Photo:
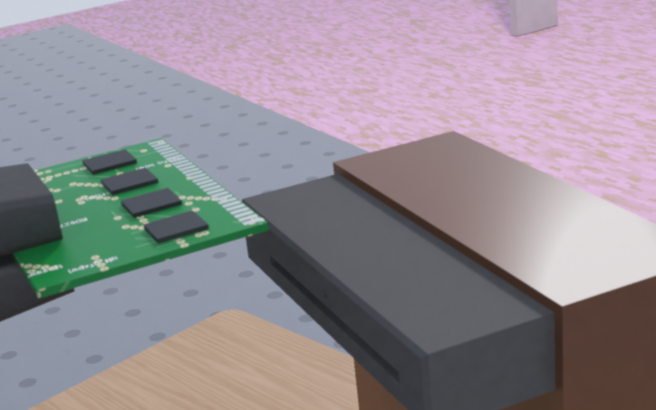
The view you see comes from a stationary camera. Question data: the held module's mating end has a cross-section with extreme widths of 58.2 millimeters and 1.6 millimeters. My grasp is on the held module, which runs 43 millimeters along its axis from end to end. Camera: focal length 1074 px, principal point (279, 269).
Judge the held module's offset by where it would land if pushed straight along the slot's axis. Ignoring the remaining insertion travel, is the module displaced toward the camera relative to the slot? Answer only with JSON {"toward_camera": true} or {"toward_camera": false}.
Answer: {"toward_camera": false}
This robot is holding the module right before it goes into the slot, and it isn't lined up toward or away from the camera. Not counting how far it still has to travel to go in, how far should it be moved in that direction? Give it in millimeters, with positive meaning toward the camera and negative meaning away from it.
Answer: +17.4 mm
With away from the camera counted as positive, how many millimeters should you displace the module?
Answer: -17.4 mm
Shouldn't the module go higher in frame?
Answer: No
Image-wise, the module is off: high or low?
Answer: High
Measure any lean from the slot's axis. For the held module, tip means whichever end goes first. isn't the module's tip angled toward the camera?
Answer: no
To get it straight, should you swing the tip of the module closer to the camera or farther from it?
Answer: closer
